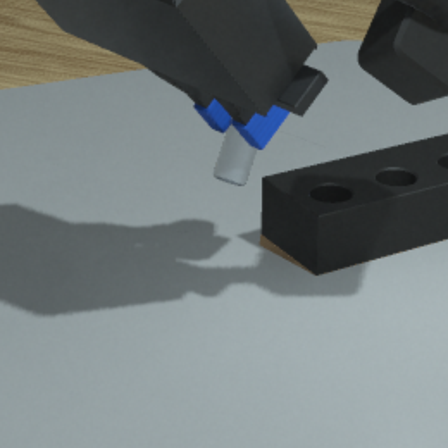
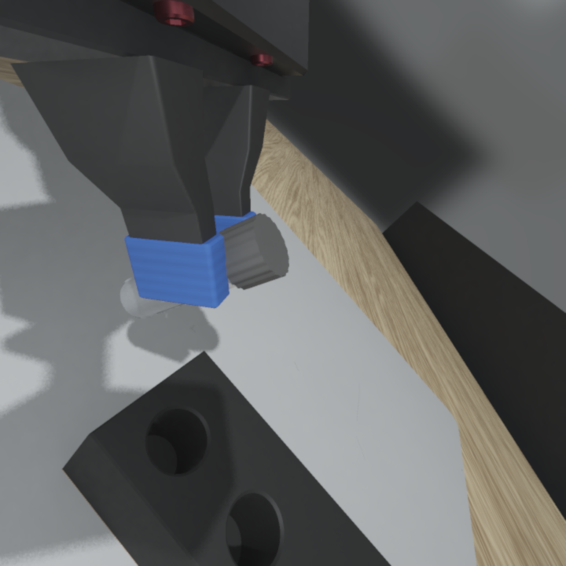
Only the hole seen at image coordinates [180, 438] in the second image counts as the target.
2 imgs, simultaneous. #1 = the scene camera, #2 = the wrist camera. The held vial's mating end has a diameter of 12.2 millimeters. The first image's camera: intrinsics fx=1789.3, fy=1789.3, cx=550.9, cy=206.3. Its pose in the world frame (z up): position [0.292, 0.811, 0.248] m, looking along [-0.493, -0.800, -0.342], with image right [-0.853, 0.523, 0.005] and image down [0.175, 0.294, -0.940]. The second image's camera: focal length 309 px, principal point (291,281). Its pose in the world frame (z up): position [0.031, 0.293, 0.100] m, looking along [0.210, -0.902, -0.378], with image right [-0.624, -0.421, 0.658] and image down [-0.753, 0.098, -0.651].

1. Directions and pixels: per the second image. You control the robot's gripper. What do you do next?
Swing the held vial's rear end 25.0° left, pivoting on its tip. Move the held vial 32.1 mm right and 21.0 mm toward the camera. Then push it straight in.
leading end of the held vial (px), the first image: (228,181)
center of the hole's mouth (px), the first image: (331,192)
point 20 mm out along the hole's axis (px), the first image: (333,143)
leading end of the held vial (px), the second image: (138,298)
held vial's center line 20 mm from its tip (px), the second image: (191,277)
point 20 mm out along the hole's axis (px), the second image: (219,404)
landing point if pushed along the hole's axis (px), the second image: (127,315)
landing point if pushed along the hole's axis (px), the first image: (228,202)
